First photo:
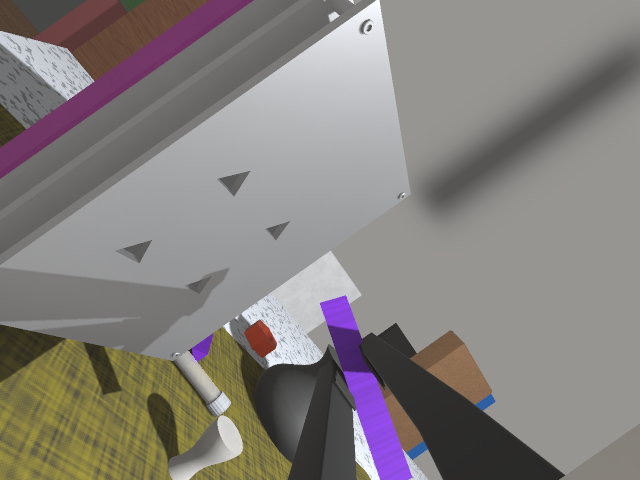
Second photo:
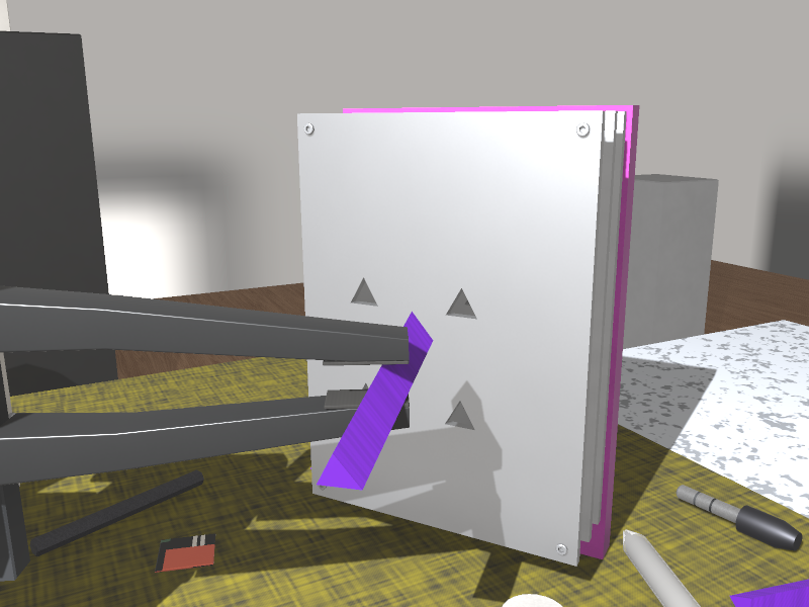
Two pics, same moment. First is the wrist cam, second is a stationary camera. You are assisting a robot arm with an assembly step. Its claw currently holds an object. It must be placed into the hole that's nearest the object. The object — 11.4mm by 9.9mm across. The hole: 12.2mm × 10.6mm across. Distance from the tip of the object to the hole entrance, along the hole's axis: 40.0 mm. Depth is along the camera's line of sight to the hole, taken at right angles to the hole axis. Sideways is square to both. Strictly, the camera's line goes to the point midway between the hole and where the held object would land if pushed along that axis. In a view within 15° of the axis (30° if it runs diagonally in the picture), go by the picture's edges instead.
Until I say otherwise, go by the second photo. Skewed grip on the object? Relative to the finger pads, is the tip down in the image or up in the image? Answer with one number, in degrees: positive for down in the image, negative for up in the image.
-15
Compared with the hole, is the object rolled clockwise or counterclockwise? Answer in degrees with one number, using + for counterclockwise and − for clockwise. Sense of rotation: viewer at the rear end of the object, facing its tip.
0
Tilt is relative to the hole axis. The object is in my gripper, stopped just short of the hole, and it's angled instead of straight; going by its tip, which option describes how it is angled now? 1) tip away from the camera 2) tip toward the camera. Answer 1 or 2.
1
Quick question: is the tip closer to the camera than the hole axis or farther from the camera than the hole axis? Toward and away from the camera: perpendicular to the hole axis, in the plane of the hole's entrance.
Closer
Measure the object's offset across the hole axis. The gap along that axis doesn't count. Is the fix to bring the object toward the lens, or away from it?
Away from the lens, 3 mm.
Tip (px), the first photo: (330, 301)
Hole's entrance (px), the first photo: (277, 230)
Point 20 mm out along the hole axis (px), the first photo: (299, 264)
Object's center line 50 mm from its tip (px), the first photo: (377, 434)
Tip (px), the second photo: (414, 330)
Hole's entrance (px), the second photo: (461, 307)
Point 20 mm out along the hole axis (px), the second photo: (436, 321)
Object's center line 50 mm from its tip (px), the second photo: (359, 432)
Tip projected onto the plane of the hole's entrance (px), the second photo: (466, 301)
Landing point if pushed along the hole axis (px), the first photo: (283, 229)
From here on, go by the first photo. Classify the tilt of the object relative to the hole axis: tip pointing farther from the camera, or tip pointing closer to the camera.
Closer
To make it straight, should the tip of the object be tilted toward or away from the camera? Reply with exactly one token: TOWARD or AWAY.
AWAY
